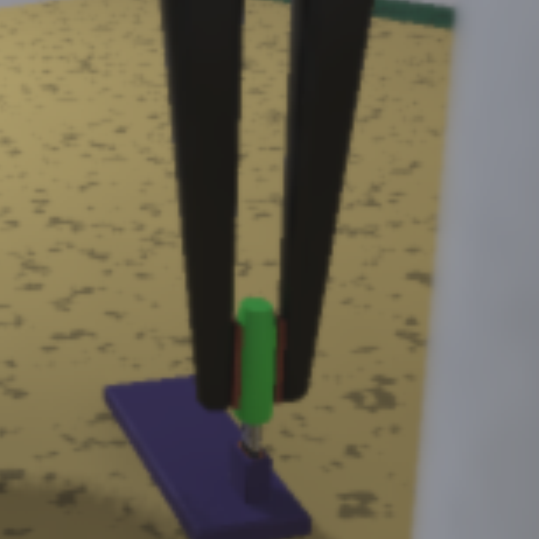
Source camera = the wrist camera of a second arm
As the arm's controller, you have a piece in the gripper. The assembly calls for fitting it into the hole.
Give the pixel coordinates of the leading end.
[250, 443]
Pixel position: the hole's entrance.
[250, 449]
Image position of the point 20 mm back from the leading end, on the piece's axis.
[254, 360]
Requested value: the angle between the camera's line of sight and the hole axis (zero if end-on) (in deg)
63
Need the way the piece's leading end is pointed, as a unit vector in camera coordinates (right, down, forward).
[0.01, 0.89, 0.45]
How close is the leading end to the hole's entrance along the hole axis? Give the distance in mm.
2 mm
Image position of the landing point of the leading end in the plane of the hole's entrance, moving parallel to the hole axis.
[250, 449]
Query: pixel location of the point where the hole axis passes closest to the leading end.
[250, 443]
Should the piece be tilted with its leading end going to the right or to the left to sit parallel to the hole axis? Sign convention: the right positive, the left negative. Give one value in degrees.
0
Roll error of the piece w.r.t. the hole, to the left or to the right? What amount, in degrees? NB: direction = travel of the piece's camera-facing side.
Hard to tell from this view: somewhere between 27 degrees left and 17 degrees right. I'd look again from closer, or from another side.
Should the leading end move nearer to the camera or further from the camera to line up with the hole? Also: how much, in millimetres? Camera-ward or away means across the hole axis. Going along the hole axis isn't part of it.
0 mm
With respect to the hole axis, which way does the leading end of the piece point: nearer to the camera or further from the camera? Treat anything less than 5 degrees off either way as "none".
none
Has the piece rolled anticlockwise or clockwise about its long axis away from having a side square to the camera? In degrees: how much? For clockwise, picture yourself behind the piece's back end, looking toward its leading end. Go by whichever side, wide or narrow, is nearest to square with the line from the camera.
Unclear from this view: somewhere between 8 degrees anticlockwise and 52 degrees anticlockwise. I'd look again from closer, or from another side.
